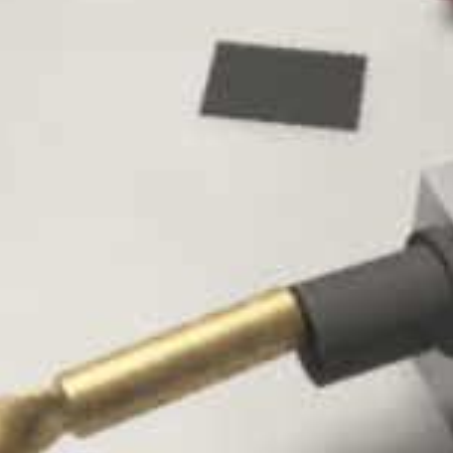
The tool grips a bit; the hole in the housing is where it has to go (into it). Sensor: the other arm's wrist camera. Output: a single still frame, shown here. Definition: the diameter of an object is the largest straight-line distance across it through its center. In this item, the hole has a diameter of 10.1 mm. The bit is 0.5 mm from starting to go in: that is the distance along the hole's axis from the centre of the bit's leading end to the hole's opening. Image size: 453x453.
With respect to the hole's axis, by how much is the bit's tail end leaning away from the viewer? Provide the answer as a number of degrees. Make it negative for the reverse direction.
-3

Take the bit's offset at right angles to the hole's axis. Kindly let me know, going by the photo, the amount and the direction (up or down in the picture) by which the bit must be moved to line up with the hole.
Down, 3 mm
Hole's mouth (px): (303, 337)
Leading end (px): (295, 314)
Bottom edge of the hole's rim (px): (315, 372)
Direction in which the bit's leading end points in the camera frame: [0.89, -0.37, 0.28]
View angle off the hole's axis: 75°
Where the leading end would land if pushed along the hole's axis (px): (299, 313)
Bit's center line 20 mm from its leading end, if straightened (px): (153, 359)
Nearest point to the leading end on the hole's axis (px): (300, 338)
